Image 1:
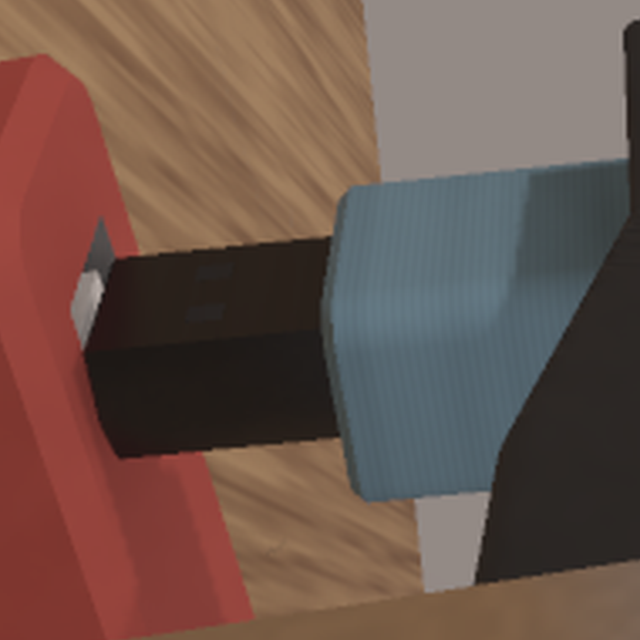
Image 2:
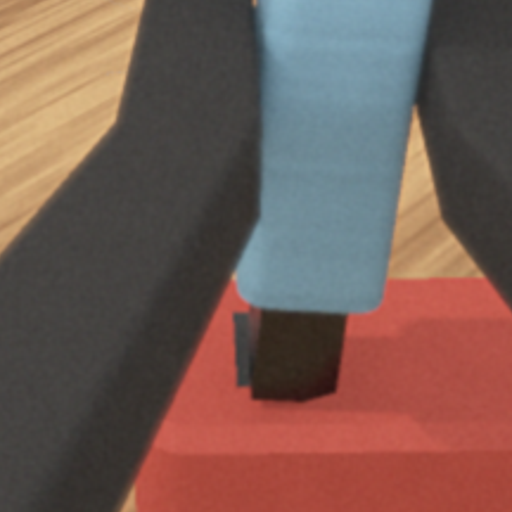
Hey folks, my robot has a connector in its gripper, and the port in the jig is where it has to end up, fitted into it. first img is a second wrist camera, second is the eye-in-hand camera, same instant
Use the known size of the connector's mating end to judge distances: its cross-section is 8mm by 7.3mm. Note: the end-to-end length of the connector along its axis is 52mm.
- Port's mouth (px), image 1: [106, 322]
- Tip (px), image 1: [110, 364]
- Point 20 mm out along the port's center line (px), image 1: [491, 258]
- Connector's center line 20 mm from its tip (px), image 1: [506, 325]
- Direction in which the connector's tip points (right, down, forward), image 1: [-0.99, 0.11, 0.05]
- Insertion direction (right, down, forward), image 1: [-0.98, 0.18, 0.07]
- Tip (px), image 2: [290, 366]
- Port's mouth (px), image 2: [278, 347]
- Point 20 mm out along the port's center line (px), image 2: [284, 162]
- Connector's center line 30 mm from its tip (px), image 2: [329, 75]
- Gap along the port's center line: 0.000 m
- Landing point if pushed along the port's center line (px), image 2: [290, 370]
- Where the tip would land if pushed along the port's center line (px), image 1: [102, 366]

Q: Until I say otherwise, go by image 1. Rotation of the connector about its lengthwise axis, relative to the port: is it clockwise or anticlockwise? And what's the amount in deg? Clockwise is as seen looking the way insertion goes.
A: Clockwise, 1°

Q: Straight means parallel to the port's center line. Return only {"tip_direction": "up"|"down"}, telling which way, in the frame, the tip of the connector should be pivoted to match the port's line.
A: {"tip_direction": "down"}

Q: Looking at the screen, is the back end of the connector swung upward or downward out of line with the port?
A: downward

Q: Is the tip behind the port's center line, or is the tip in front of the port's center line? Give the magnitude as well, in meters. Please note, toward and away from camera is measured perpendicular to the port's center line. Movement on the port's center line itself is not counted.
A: In front, 0.002 m

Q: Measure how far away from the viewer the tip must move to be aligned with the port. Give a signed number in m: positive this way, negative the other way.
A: 0.002

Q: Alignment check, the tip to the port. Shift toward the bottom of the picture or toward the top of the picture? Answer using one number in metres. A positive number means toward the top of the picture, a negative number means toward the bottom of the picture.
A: 0.002

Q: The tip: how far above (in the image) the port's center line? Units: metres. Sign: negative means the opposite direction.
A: -0.002

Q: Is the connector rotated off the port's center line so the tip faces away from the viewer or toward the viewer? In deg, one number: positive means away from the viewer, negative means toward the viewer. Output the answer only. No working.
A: -2

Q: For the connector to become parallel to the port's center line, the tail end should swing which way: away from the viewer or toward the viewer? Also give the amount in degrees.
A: Toward, 2°
